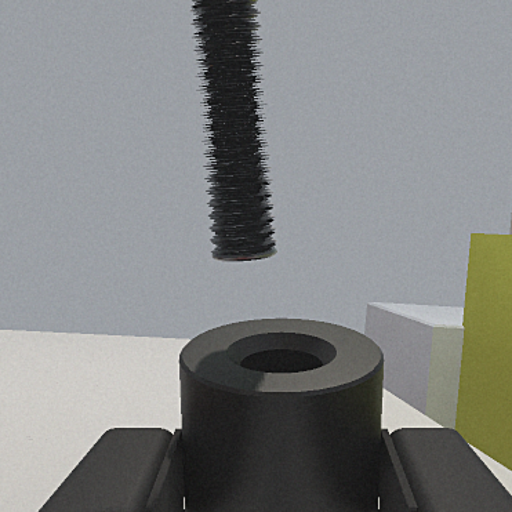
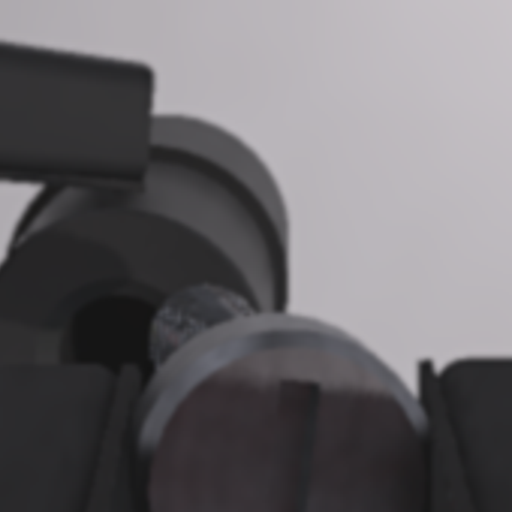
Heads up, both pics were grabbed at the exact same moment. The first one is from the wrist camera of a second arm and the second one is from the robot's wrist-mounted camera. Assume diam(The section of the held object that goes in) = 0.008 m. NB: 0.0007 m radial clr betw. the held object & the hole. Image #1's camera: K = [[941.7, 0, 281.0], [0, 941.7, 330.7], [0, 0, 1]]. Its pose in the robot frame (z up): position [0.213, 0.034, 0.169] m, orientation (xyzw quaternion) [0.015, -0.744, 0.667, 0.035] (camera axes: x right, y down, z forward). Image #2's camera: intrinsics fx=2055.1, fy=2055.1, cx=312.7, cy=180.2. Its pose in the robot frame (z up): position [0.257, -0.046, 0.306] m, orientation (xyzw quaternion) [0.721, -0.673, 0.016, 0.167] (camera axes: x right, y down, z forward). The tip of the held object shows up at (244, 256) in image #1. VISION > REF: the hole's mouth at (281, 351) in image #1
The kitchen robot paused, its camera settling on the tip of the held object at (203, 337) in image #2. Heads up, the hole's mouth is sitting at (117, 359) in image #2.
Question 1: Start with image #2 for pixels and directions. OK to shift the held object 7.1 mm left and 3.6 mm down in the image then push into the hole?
No. Tilt the held object's back end 7 deg left and 3 deg down in the image, pivoting on its tip. Then make that move, and guide it straight in.

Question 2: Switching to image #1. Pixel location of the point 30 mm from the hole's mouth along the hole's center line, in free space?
(281, 82)

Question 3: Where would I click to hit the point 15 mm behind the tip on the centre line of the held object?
(234, 126)

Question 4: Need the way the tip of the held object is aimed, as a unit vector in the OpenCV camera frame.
[0.07, 0.97, 0.23]

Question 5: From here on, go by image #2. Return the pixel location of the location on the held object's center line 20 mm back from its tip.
(230, 384)

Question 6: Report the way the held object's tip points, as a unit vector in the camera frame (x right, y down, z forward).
[-0.14, -0.07, 0.99]

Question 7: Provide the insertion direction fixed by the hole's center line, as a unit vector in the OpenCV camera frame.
[-0.01, -0.13, 0.99]

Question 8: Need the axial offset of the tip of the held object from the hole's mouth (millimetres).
9.4

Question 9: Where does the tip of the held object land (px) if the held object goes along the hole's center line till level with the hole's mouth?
(208, 312)

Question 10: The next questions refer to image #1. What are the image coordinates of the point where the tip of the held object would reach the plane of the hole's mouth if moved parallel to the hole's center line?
(245, 331)
